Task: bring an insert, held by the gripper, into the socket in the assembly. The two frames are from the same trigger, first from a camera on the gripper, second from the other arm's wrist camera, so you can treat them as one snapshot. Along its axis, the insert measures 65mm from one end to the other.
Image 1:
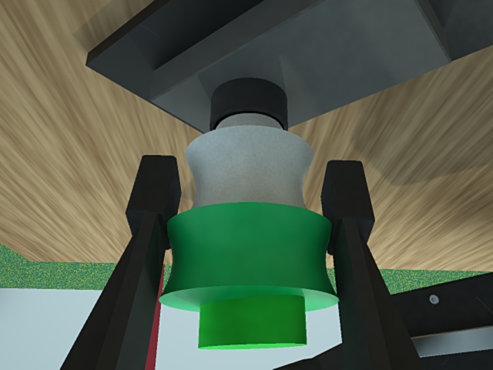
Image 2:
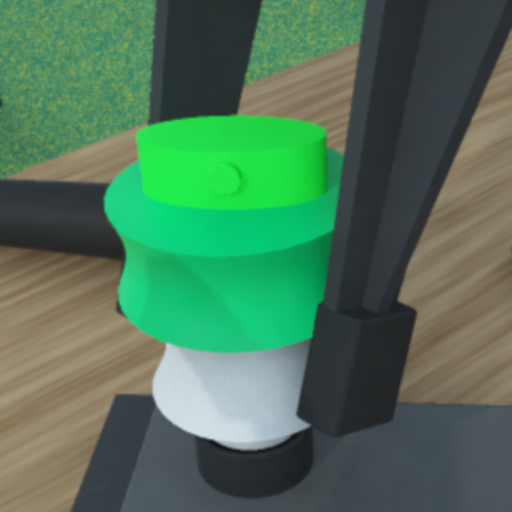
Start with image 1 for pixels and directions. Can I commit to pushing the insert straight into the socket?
Yes. It's lined up and straight, so guide it straight in.
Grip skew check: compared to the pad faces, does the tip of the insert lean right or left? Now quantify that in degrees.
2° left
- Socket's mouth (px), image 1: (248,130)
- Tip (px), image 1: (249,131)
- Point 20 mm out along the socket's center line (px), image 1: (248,187)
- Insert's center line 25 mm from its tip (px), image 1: (249,204)
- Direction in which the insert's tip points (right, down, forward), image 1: [0.00, -0.91, 0.41]
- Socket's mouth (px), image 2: (252,417)
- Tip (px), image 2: (252,416)
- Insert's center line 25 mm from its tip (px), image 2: (244,318)
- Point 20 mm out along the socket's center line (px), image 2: (245,339)
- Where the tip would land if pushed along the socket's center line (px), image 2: (252,417)
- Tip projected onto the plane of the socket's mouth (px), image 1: (249,130)
